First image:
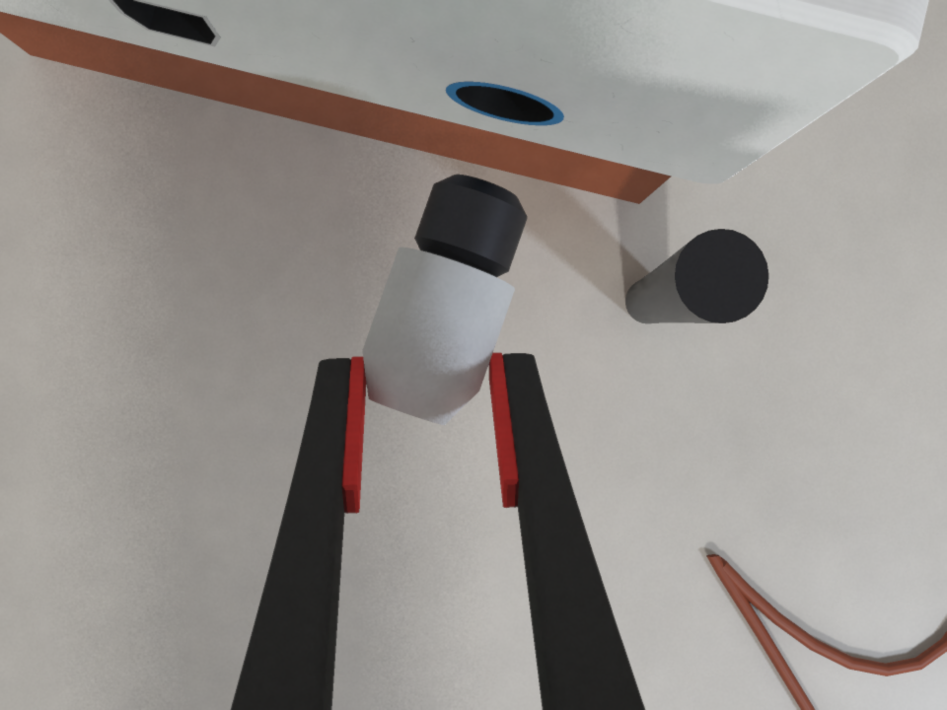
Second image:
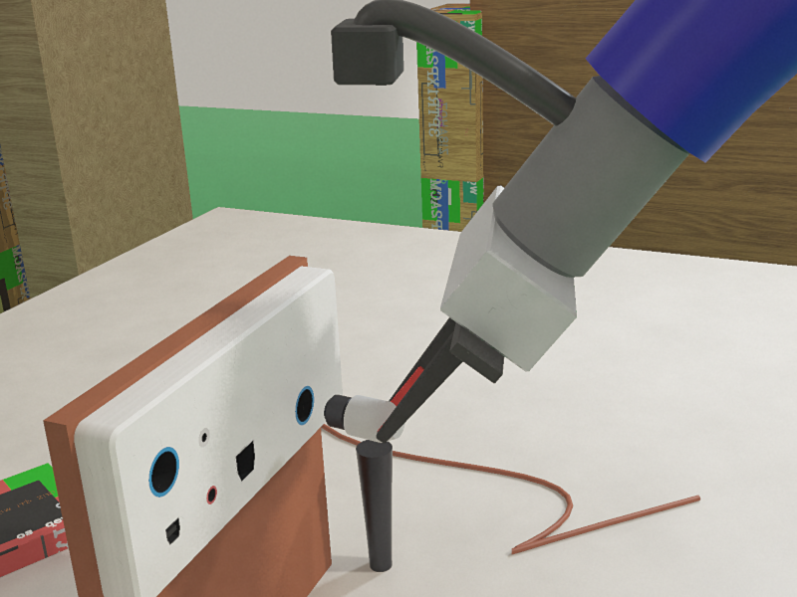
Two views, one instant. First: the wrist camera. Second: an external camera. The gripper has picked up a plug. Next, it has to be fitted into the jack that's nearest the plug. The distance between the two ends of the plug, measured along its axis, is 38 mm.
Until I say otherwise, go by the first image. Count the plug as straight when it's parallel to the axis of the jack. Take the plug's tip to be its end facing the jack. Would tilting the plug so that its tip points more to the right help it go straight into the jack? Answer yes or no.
no
